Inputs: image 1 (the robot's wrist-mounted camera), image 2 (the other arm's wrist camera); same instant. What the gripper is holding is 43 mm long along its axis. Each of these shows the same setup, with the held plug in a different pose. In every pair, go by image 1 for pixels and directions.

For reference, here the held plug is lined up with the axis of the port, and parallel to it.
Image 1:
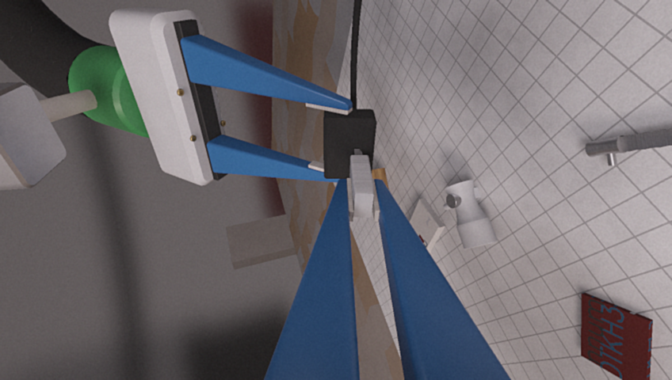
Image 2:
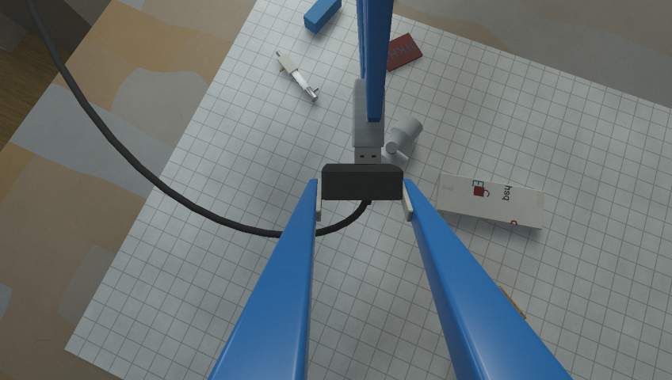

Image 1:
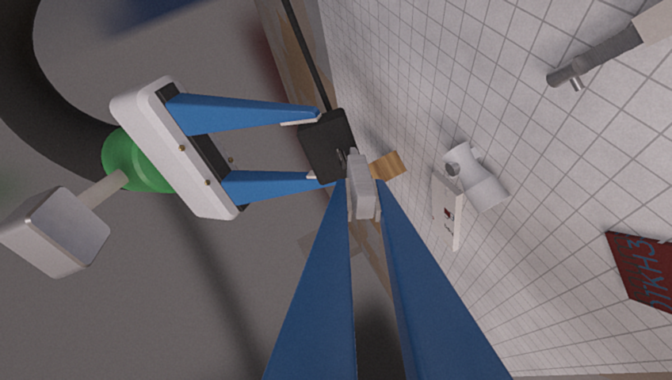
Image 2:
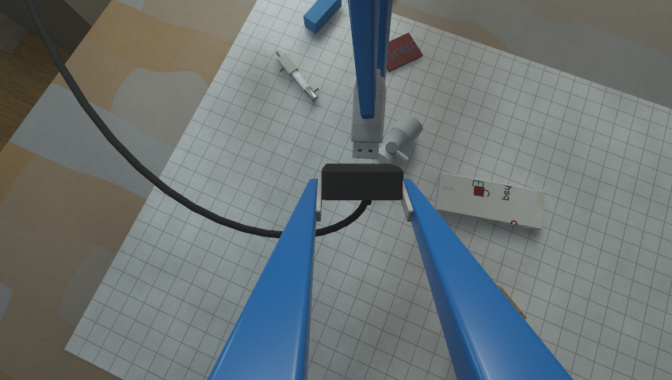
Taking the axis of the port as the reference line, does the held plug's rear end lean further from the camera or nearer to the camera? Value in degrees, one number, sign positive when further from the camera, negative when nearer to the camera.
3
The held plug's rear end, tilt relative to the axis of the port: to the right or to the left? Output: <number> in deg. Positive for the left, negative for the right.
-3
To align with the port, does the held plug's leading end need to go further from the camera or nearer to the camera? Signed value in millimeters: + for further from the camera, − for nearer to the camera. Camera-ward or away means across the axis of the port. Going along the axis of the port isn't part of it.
2
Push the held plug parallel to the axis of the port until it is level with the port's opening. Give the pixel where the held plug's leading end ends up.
(353, 155)
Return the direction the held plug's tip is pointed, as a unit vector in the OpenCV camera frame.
[-0.08, -0.63, 0.77]

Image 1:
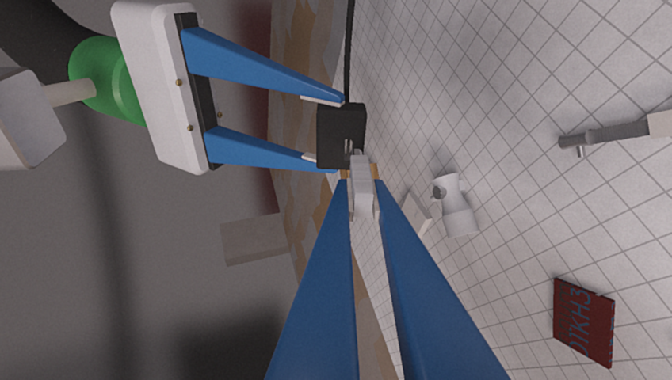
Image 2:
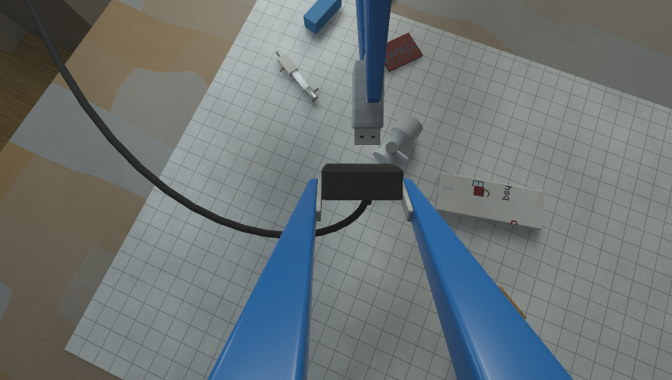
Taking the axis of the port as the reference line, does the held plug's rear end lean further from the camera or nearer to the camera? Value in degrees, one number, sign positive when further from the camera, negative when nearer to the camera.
0
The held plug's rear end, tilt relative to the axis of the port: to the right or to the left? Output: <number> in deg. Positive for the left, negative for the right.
0
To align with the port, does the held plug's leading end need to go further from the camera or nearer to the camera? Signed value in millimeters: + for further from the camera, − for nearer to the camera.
-1
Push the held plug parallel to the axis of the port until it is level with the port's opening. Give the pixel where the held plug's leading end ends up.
(356, 150)
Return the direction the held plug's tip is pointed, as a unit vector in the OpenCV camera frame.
[0.01, -0.58, 0.81]

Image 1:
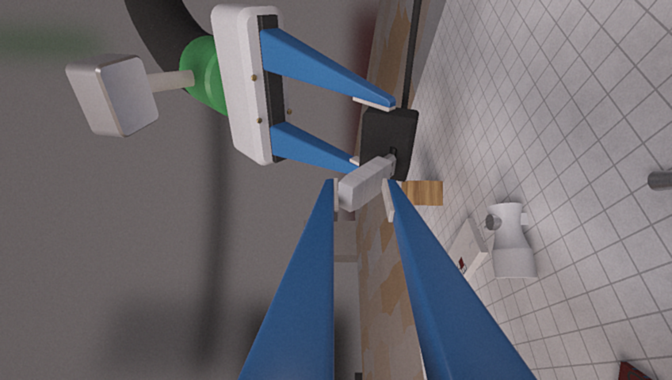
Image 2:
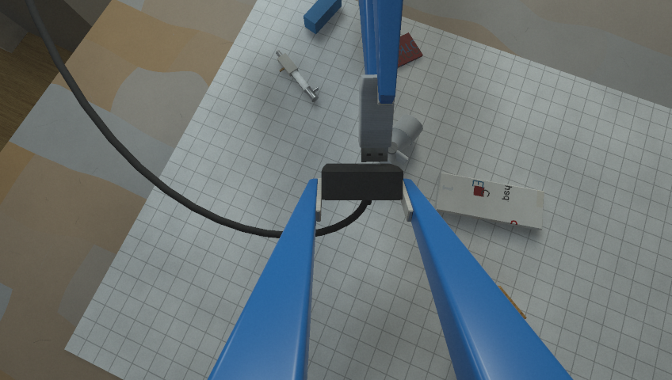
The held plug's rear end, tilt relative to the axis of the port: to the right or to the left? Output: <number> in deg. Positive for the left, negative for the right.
21
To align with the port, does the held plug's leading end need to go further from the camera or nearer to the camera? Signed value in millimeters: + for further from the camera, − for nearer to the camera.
-3
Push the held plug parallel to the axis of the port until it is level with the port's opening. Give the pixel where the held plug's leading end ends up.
(392, 163)
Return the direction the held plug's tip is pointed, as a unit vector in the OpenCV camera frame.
[0.65, -0.40, 0.65]

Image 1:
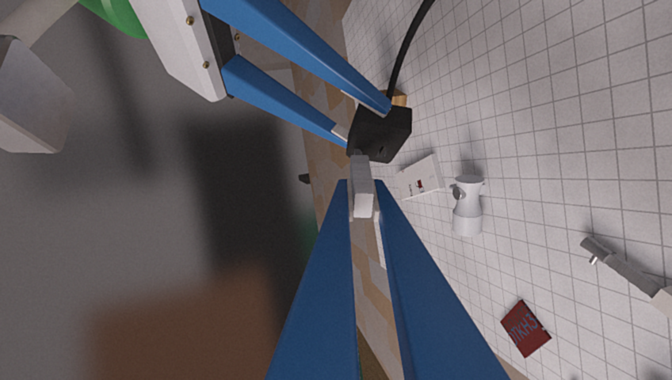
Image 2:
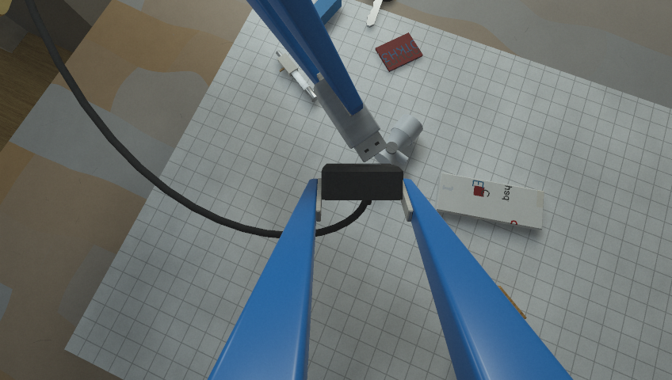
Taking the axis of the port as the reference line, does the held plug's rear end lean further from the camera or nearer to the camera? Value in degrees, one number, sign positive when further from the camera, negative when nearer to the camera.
-33
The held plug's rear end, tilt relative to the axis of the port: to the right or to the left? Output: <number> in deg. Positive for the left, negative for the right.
-8
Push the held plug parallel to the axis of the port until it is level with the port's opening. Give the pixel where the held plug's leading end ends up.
(358, 150)
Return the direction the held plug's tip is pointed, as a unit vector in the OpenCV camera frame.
[0.01, -0.58, 0.81]

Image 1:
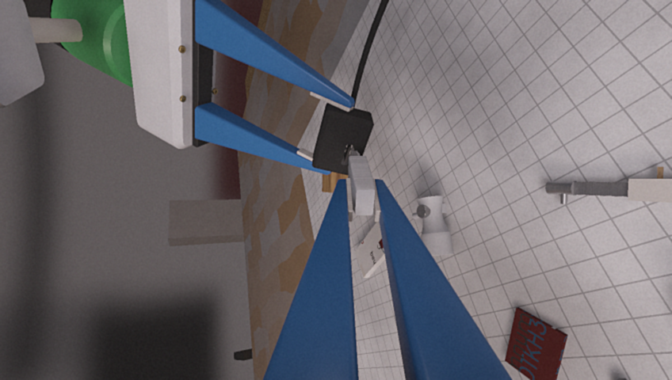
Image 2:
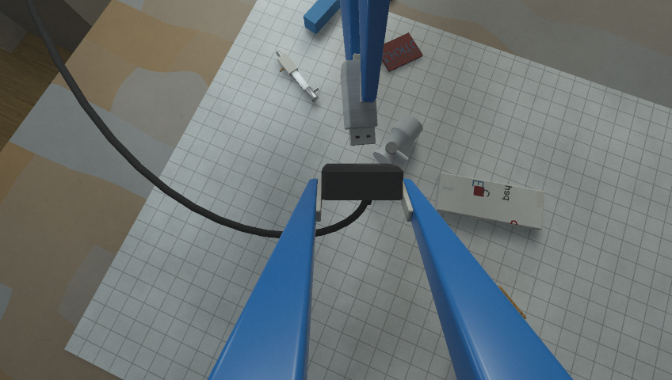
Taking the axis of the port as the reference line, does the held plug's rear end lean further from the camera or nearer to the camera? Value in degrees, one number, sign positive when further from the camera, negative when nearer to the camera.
-4
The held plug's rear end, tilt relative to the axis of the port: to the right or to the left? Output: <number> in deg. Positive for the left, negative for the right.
-3
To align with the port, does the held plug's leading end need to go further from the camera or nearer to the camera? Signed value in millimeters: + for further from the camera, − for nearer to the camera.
1
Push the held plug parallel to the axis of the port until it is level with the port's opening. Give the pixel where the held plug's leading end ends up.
(354, 152)
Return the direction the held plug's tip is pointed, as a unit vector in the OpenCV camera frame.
[-0.04, -0.52, 0.85]
